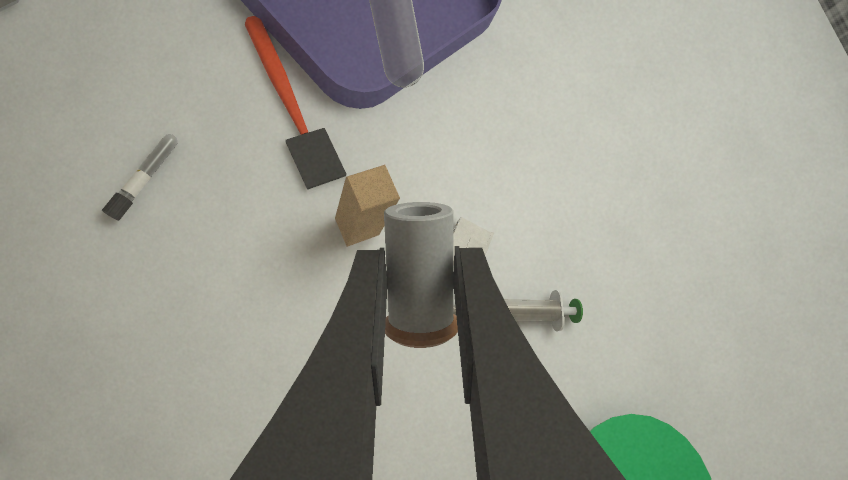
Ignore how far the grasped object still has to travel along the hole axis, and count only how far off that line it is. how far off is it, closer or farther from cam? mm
closer, 2.4 mm
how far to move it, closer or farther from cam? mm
farther, 2.4 mm
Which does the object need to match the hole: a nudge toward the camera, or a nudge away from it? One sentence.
It needs a nudge away from the camera.
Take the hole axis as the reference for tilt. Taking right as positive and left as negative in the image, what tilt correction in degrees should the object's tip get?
-10°
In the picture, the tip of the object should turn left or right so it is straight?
left
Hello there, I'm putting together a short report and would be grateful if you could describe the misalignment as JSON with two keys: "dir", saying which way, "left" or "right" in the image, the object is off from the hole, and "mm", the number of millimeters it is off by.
{"dir": "left", "mm": 1.8}
